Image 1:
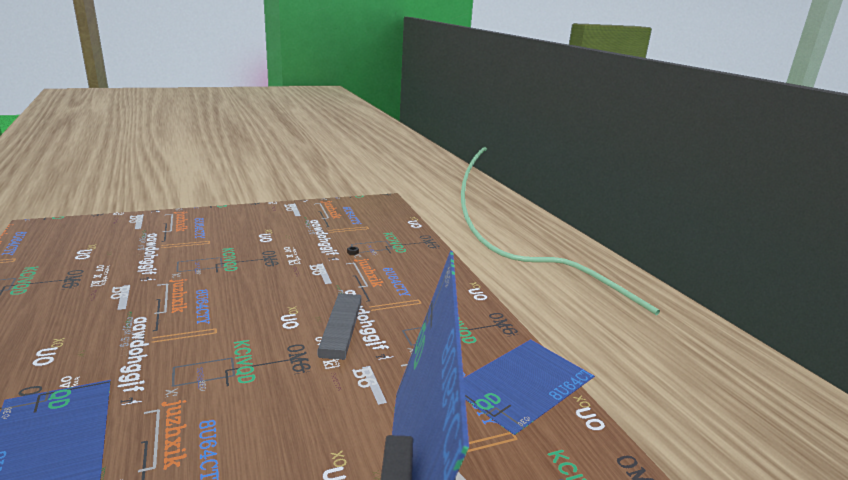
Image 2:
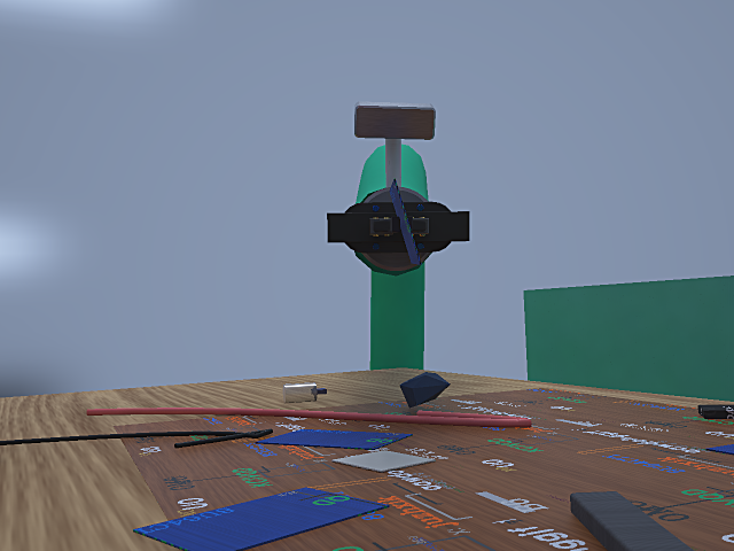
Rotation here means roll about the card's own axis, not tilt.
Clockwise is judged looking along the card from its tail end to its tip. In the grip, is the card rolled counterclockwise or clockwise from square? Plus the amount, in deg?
Clockwise, 16.5 degrees
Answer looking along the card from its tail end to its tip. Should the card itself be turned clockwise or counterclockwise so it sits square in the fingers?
Counterclockwise
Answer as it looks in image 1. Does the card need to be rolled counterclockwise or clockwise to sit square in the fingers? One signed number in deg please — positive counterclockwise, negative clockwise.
16.5
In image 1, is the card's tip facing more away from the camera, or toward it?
Away
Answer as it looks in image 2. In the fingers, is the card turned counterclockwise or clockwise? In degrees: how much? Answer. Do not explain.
Counterclockwise, 16.5 degrees
